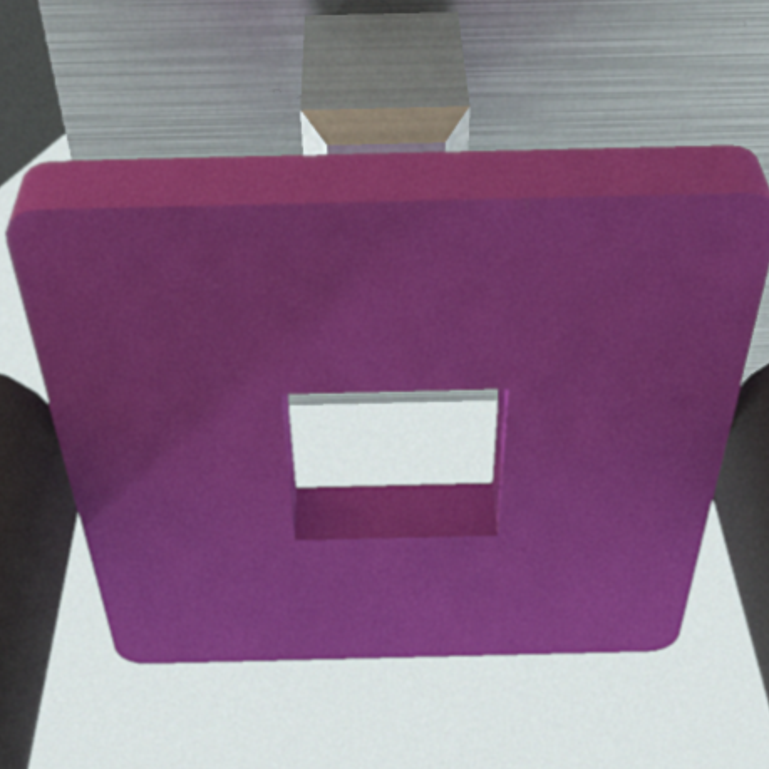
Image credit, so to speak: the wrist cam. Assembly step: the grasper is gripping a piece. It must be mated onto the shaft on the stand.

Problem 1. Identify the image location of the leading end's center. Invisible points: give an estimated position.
(393, 415)
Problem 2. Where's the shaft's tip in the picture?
(386, 193)
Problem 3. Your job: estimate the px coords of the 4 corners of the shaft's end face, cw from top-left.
(326, 145), (445, 142), (443, 237), (331, 240)
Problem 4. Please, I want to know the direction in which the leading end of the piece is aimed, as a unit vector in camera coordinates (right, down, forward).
[-0.02, -0.69, 0.72]
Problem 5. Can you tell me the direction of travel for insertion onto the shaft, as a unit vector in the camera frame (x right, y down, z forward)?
[-0.02, -0.69, 0.72]
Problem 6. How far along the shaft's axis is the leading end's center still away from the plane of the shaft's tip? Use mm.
23 mm
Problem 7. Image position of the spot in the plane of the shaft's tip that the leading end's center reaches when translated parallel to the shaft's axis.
(385, 194)
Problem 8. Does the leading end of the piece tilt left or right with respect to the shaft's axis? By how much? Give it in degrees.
0 degrees
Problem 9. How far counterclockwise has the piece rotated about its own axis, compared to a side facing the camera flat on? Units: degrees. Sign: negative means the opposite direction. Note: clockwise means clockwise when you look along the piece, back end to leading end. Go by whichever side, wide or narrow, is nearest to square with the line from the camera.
-1
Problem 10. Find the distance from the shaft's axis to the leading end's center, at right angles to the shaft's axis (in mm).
0 mm
